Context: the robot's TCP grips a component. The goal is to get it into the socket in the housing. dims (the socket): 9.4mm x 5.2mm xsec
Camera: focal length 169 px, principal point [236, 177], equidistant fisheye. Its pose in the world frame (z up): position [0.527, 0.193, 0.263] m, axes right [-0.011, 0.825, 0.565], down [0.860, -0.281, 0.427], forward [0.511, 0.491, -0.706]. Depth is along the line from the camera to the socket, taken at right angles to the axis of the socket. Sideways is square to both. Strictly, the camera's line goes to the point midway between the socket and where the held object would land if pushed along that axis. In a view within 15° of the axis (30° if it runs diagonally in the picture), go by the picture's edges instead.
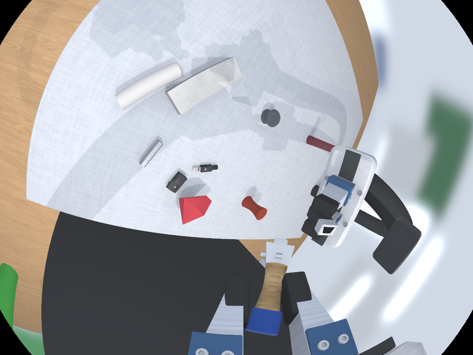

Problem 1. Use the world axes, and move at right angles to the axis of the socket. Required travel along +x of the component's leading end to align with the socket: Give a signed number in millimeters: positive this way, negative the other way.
-3.8

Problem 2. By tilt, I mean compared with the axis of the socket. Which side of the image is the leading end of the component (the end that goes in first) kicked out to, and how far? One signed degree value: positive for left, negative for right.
-19°

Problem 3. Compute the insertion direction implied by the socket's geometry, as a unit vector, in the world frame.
[0.17, 0.58, -0.80]

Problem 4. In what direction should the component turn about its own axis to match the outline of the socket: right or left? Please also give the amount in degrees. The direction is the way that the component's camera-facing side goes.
Hard to tell from this view: somewhere between 2 deg right and 32 deg right. I'd look again from closer, or from another side.

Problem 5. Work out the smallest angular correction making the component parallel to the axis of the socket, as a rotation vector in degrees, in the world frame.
[-15, -7, -8]

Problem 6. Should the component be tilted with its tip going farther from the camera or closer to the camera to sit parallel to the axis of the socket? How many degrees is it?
farther, 1 deg

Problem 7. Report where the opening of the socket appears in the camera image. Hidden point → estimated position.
[327, 230]

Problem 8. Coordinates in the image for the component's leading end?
[280, 239]

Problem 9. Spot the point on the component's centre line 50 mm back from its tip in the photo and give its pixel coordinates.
[264, 320]

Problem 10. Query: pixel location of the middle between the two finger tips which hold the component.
[264, 283]

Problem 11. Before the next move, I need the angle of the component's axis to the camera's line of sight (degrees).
51 deg

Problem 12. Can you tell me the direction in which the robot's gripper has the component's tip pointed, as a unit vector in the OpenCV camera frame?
[0.29, -0.50, 0.81]

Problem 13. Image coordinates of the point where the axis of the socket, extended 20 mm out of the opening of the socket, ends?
[340, 250]

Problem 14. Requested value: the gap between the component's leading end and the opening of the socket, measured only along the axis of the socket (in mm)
1.8 mm

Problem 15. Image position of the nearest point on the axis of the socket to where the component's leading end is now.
[328, 231]

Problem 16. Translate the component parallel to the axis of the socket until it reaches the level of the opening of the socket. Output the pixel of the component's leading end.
[280, 237]
